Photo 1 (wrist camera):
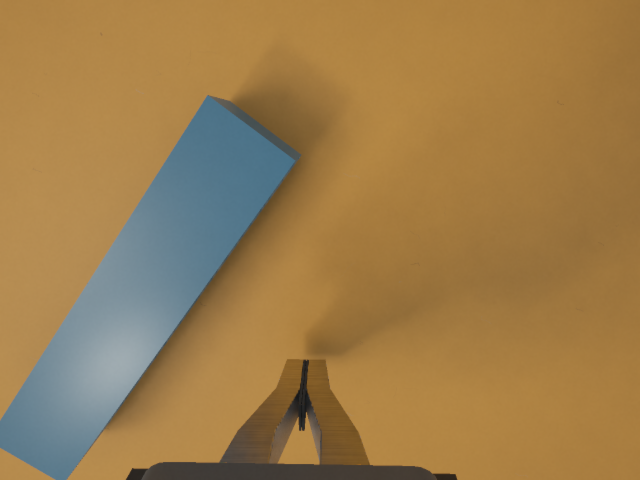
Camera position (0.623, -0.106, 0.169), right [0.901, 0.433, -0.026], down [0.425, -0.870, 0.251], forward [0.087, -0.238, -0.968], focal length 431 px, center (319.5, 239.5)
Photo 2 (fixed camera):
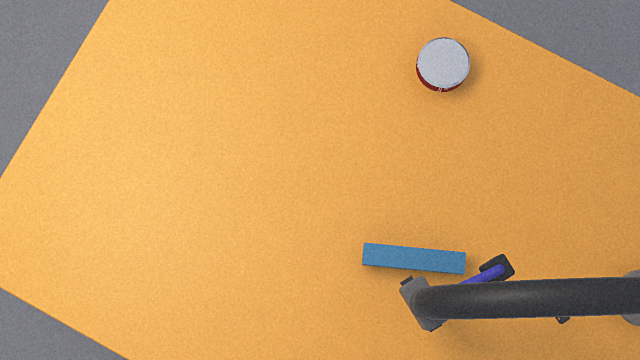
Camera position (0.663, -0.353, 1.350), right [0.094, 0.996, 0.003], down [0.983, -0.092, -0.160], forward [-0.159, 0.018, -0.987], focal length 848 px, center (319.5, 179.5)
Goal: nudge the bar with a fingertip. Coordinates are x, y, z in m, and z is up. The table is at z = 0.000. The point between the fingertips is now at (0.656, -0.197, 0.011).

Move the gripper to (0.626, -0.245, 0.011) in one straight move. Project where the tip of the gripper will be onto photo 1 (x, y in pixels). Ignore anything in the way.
(197, 431)

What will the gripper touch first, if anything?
Nothing
